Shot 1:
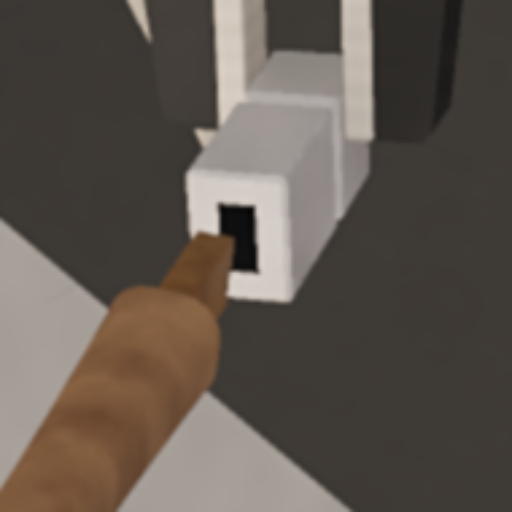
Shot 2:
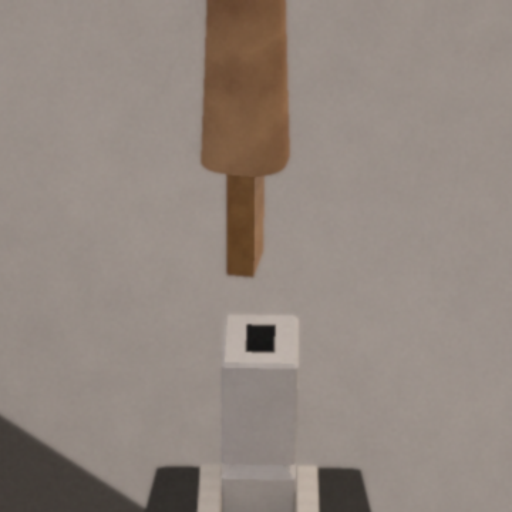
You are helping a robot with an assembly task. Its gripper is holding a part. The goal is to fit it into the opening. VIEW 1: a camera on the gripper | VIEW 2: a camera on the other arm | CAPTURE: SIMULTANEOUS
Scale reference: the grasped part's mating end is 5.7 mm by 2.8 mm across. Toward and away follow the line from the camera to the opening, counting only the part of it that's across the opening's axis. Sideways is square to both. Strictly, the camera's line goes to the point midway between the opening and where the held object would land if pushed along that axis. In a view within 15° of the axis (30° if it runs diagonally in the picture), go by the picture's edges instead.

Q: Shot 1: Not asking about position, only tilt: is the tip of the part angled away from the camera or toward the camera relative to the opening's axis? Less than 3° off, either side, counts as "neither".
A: neither

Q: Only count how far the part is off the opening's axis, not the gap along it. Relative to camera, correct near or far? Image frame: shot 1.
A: Far

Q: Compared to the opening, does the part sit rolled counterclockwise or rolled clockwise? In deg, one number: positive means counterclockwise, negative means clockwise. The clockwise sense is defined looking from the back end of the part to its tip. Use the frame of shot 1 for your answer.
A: -9

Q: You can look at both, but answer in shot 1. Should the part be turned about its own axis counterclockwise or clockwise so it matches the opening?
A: Counterclockwise
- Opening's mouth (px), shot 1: (238, 238)
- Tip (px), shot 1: (213, 265)
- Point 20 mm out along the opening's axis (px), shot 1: (153, 367)
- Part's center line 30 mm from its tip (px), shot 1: (71, 480)
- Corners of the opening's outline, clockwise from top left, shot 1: (216, 202), (256, 205), (259, 274), (221, 271)
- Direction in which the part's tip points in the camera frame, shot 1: [0.40, -0.57, 0.72]
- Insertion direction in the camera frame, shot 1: [0.40, -0.57, 0.72]
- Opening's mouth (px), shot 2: (260, 338)
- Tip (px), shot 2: (245, 264)
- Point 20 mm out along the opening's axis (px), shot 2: (262, 161)
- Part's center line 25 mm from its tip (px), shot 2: (246, 17)
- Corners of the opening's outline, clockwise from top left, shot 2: (246, 324), (275, 324), (275, 353), (245, 352)
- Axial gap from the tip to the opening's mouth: 10.4 mm
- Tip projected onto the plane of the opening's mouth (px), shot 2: (244, 354)
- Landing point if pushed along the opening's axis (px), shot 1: (256, 201)

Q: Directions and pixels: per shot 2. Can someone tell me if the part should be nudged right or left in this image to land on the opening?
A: It should be nudged right.

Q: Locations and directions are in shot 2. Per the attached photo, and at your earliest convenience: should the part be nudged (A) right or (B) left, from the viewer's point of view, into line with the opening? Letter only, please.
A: A
